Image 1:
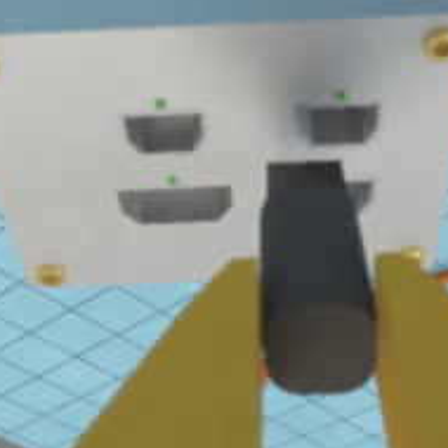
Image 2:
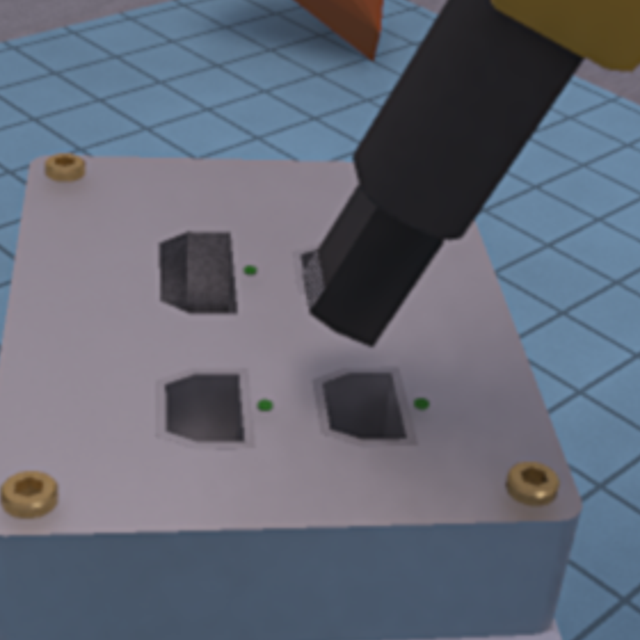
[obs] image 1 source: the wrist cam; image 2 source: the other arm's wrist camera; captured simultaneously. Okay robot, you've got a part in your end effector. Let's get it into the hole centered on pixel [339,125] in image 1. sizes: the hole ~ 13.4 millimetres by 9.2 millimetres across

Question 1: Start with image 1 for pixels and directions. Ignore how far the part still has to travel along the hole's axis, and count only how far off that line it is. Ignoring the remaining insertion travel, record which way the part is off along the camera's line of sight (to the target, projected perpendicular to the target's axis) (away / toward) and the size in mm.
Away, 2.8 mm
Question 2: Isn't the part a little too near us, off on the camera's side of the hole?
No
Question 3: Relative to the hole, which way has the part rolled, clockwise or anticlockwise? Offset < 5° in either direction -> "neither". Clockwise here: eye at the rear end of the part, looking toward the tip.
neither
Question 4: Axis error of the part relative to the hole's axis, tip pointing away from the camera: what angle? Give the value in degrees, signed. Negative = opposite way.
25
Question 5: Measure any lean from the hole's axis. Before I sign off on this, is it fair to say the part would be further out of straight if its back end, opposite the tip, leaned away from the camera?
No
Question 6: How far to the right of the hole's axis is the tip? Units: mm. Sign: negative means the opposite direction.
-7.1
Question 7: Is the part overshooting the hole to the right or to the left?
left
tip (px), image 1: [304, 183]
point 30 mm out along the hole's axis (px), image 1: [354, 262]
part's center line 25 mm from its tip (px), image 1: [310, 249]
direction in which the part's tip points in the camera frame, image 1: [-0.01, -0.48, 0.88]
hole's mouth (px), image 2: [362, 405]
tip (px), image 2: [335, 307]
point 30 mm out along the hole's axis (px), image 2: [386, 191]
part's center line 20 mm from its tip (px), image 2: [420, 176]
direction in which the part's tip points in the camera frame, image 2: [-0.51, 0.73, 0.46]
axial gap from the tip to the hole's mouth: 10.1 mm
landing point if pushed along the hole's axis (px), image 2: [329, 372]
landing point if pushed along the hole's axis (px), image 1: [300, 141]
